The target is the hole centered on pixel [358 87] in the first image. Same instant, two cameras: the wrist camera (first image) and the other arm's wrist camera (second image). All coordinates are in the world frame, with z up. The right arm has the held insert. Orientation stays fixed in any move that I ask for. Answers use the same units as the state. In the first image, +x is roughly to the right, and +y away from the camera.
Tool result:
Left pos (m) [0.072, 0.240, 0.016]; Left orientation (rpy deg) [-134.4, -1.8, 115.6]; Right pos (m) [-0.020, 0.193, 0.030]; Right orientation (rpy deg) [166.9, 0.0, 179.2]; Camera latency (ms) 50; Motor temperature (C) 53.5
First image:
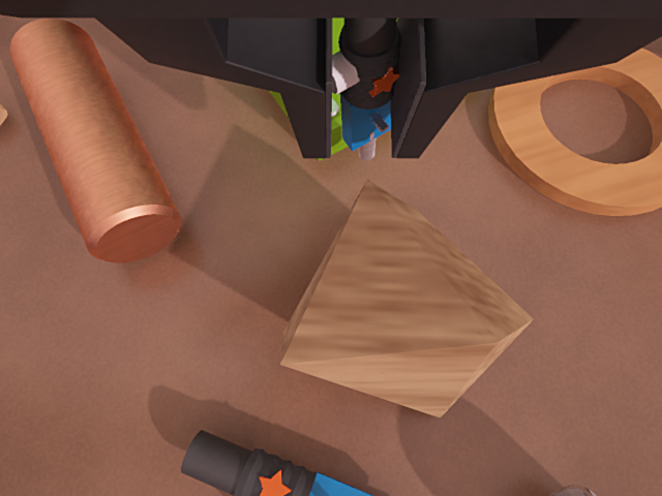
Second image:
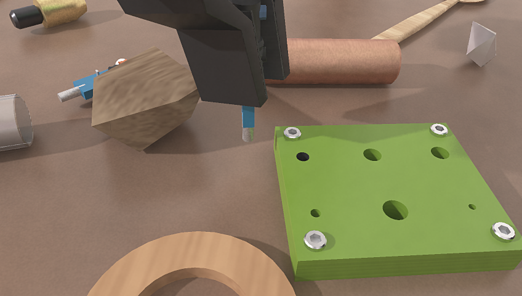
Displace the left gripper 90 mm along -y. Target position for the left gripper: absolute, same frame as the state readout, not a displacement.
[0.072, 0.150, 0.016]
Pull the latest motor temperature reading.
53.5 C
